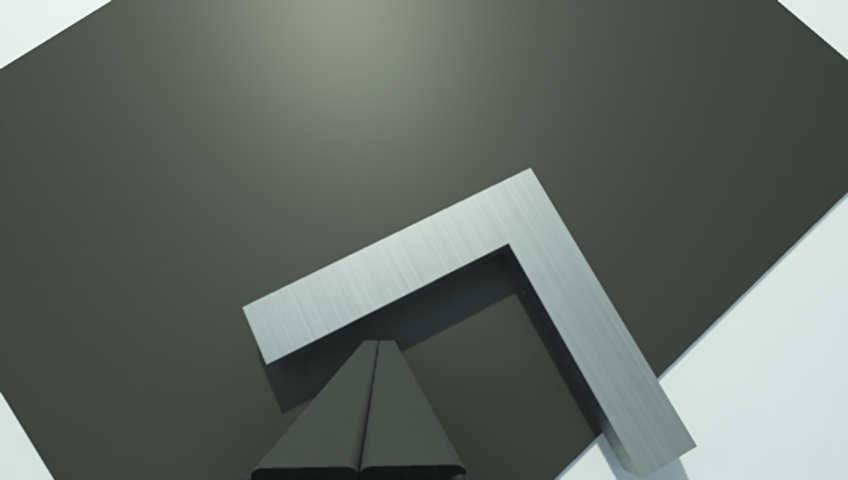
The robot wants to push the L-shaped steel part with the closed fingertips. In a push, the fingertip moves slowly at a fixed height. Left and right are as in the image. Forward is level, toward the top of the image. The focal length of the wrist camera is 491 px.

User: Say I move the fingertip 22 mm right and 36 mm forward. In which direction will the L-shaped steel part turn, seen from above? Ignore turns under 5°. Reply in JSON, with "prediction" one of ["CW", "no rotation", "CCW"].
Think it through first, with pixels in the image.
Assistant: The push goes from (380, 355) to (456, 228).
In the image, it goes mostly up.
The center of mass is at (484, 297).
The push's line passes left of the center of mass.
Pushing up, left of the center of mass, turns it clockwise.
Answer: {"prediction": "CW"}

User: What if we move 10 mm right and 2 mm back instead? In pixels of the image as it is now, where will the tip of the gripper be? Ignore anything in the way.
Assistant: (416, 363)

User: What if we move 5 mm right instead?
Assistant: (398, 356)
